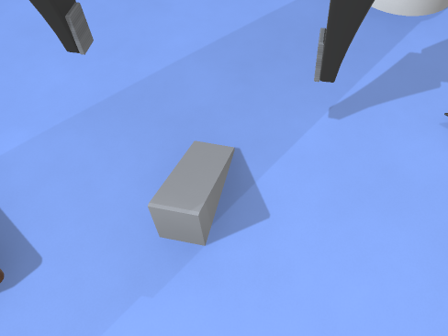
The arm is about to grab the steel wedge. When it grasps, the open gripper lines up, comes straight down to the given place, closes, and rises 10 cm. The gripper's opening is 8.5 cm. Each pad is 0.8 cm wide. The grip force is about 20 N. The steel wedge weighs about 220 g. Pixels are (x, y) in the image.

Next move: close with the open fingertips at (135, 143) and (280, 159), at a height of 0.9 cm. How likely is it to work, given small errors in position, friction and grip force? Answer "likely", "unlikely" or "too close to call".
too close to call
